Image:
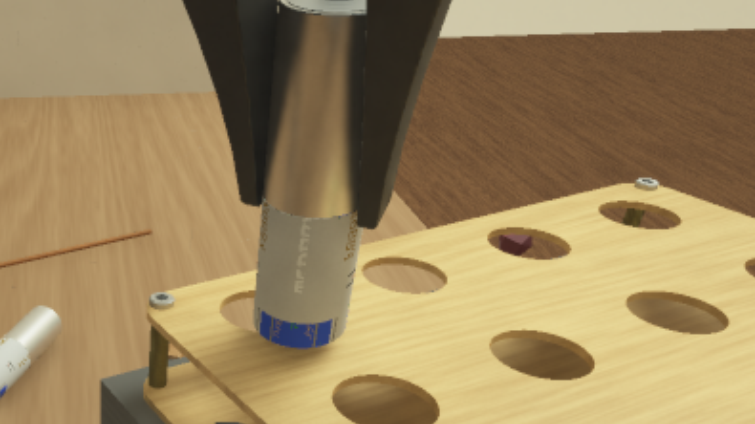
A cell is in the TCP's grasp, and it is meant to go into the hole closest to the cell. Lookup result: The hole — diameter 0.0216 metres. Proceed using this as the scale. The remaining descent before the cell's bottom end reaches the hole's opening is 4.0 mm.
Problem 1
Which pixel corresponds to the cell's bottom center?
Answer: (298, 322)

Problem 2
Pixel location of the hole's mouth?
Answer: (263, 310)

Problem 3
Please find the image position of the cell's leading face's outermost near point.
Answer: (295, 349)

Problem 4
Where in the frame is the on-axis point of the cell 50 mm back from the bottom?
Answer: (325, 108)

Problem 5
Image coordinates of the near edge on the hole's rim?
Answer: (259, 331)

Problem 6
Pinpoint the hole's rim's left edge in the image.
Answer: (219, 305)

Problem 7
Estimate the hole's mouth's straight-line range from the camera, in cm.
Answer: 21.5 cm

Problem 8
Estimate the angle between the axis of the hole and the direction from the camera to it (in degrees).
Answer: 62°

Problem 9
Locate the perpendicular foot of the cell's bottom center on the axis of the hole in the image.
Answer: (265, 296)

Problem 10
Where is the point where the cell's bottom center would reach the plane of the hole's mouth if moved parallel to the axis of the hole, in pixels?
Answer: (296, 337)

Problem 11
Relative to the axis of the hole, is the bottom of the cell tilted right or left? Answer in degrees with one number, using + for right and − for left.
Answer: +2

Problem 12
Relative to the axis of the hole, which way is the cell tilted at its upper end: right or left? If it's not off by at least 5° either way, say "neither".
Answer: neither

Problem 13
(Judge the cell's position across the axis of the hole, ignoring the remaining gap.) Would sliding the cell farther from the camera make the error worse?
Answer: No

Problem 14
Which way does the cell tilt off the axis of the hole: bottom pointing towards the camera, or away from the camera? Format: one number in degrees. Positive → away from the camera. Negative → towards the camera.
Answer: +6
